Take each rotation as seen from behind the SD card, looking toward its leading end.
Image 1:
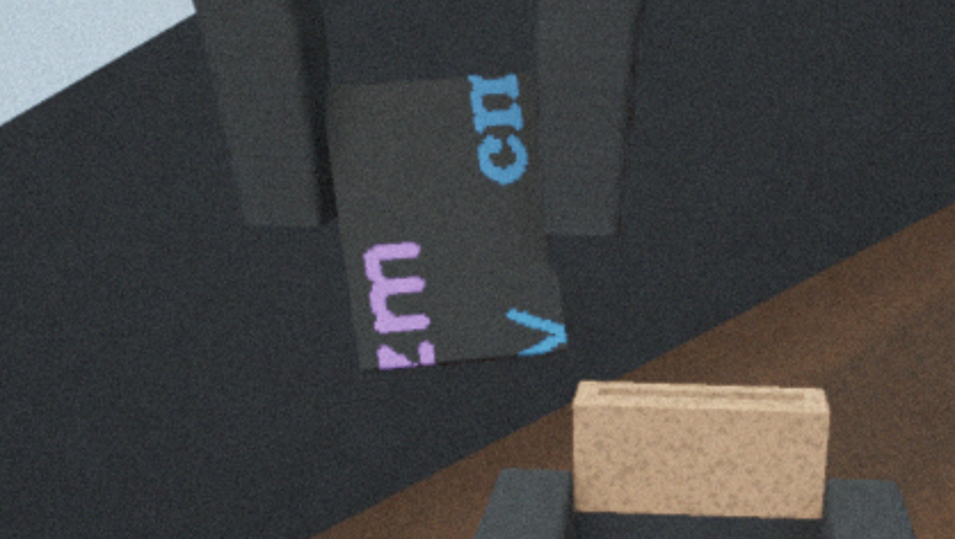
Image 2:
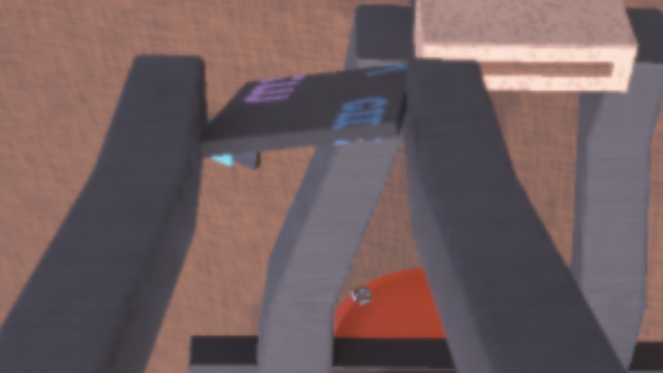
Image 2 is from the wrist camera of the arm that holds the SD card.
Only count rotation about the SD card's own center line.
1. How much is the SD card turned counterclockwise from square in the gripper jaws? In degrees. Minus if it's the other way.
9
